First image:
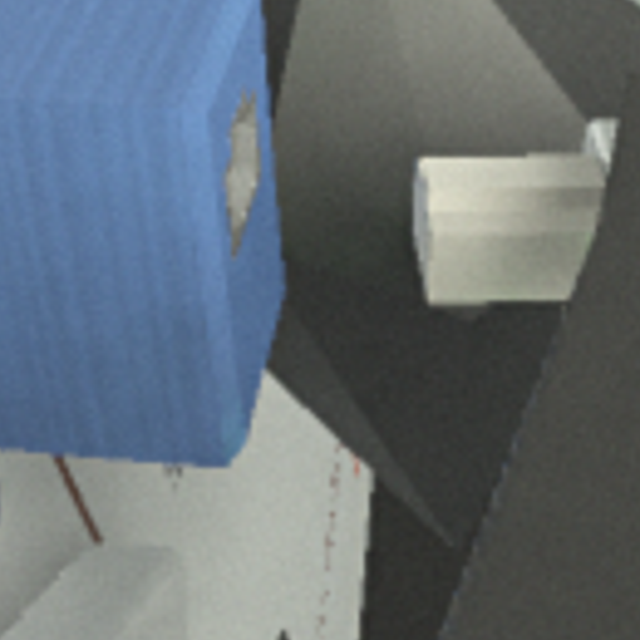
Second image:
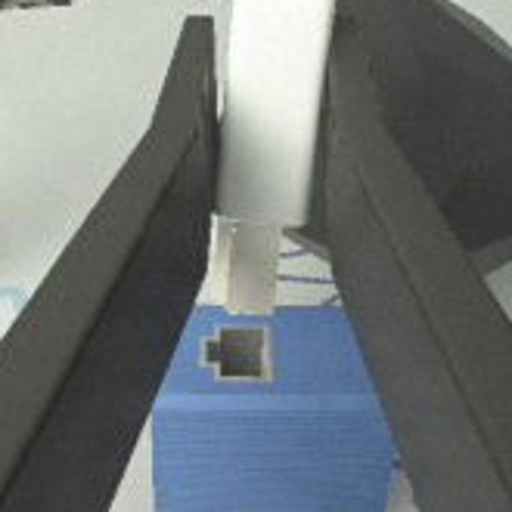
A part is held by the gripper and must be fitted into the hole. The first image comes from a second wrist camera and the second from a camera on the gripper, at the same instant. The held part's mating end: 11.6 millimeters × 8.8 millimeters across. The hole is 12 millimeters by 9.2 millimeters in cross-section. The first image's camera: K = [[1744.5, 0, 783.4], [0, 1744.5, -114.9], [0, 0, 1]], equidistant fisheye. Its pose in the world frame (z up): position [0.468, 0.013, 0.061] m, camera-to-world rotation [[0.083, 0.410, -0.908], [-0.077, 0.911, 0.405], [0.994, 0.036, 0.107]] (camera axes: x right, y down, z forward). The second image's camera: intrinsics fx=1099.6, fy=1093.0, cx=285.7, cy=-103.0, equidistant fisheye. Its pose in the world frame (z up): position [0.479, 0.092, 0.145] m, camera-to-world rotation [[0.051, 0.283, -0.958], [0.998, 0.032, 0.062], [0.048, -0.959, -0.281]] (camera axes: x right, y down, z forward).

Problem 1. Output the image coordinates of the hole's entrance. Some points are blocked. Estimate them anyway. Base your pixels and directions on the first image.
[243, 174]
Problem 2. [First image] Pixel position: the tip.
[420, 229]
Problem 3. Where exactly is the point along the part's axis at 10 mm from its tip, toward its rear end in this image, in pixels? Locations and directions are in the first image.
[539, 227]
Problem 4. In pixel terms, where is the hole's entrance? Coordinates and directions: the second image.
[242, 352]
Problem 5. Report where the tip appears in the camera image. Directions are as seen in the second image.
[248, 297]
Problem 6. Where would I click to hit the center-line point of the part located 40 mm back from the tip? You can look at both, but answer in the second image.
[279, 31]
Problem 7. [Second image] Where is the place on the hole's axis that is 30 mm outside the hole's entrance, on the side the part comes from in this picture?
[248, 194]
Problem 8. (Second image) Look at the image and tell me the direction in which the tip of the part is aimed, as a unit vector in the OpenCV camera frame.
[-0.11, 0.99, 0.08]
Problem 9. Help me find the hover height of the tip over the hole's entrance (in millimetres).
16 mm
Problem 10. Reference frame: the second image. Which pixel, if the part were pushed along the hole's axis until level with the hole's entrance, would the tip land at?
[245, 378]
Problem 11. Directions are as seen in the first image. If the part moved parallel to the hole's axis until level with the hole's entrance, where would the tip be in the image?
[230, 220]
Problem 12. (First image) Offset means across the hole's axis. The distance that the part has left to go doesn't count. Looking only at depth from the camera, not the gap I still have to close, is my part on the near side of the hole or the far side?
It's on the near side.
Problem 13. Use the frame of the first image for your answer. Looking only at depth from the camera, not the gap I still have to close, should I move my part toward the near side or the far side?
Toward the far side.
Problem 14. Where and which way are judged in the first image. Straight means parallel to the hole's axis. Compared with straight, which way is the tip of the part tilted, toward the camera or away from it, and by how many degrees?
Toward the camera, 12°
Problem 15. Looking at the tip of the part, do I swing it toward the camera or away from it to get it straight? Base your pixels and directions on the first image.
Away
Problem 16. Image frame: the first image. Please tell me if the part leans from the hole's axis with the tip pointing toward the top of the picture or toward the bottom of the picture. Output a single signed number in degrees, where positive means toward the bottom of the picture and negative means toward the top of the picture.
3
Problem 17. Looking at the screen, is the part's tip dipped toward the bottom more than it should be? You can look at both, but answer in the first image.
Yes
